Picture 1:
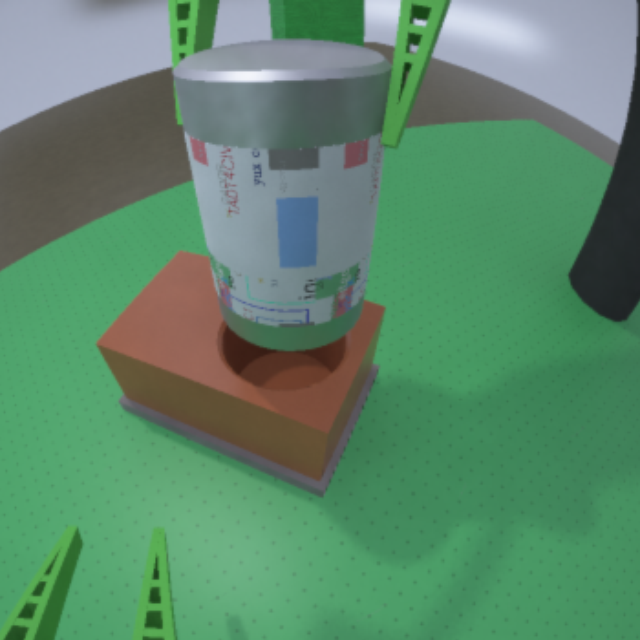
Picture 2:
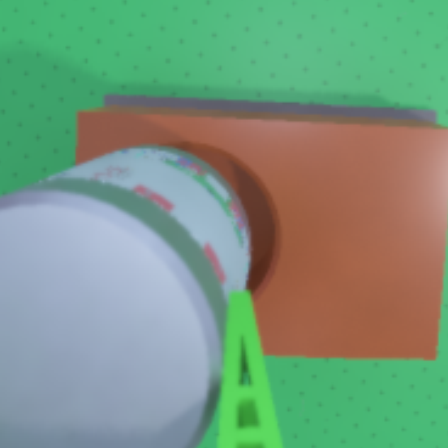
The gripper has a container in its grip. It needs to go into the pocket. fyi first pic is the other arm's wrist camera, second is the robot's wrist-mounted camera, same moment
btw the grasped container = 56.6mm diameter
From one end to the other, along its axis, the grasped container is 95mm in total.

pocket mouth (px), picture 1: [284, 335]
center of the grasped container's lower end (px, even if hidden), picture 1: [291, 299]
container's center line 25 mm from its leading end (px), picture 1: [289, 249]
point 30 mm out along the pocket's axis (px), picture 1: [282, 286]
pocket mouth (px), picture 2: [186, 236]
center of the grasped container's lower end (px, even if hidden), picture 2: [153, 242]
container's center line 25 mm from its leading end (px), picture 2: [136, 263]
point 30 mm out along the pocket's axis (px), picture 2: [171, 259]
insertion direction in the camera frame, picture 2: [-0.06, -0.07, 1.00]
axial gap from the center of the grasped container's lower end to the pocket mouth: 28 mm
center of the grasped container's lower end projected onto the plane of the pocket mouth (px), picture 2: [169, 224]
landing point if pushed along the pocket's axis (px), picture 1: [291, 345]

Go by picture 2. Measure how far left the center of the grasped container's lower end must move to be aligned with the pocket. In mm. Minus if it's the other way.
-5

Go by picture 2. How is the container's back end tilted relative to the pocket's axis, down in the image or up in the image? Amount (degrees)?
1 deg up

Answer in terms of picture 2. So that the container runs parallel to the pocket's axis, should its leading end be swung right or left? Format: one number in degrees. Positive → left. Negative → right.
0

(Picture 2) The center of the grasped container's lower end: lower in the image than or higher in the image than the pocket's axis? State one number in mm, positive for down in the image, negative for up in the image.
-4

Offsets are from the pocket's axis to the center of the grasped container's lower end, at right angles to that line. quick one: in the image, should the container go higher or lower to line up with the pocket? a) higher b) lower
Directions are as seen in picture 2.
b
